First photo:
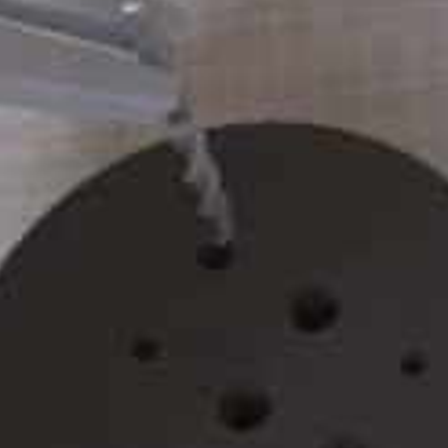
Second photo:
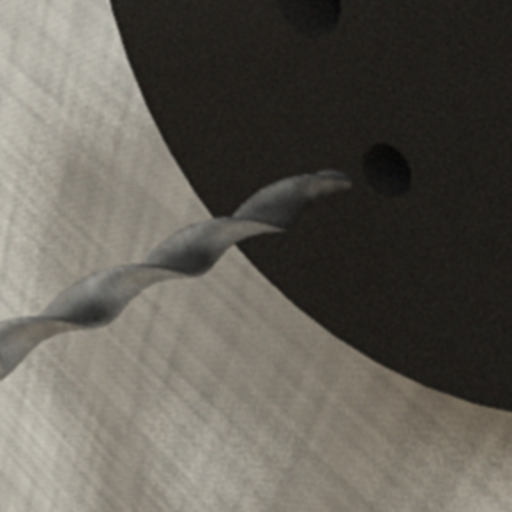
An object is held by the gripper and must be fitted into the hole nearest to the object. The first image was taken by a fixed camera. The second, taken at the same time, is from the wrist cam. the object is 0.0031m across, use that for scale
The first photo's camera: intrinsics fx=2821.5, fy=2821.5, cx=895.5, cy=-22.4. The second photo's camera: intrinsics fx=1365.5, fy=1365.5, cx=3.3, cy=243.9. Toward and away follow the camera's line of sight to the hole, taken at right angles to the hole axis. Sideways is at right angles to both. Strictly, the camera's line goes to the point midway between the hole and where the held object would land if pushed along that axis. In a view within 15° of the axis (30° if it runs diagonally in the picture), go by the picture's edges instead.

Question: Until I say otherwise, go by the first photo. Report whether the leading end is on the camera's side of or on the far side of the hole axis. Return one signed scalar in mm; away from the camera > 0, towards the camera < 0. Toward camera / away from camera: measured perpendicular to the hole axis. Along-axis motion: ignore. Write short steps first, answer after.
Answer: The first photo: leading end at (224, 235), hole at (215, 254)
The second photo: leading end at (333, 180), hole at (386, 171)
Let g be the gap along the axis, d the offset away from the first photo's camera, and s the offset to the right in the first photo
s ≈ 1.6 mm
In the first photo it looks 1.5 mm out along the axis: 0.44 g + 0.9 d - 0.01 s = 1.5
In the second photo it looks 3.2 mm out along the axis: 0.7 g + 0.47 d + 0.54 s = 3.2
Solving: g = 3.3 mm, d = 0.1 mm
Final answer: 0.1
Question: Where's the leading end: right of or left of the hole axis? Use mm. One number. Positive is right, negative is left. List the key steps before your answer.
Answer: Leading end at (224, 235), hole at (215, 254)
Gap along the axis ≈ 3.3 mm
Pushed straight in, it lands at (229, 248)
Its miss has a component of 16.0 px right
Scale that way ≈ 9.91 px/mm
Offset = 16.0 / 9.91 = 1.6 mm
Final answer: 1.6
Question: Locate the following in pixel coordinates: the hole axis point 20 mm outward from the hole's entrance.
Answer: (181, 170)
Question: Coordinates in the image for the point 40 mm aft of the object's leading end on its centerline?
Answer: (153, 51)
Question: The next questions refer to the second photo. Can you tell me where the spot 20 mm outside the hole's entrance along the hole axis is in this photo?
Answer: (161, 287)
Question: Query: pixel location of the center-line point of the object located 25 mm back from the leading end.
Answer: (31, 333)
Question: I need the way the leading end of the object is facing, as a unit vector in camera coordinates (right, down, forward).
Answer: [0.78, -0.36, 0.51]
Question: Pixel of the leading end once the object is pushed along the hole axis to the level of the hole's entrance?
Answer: (366, 163)
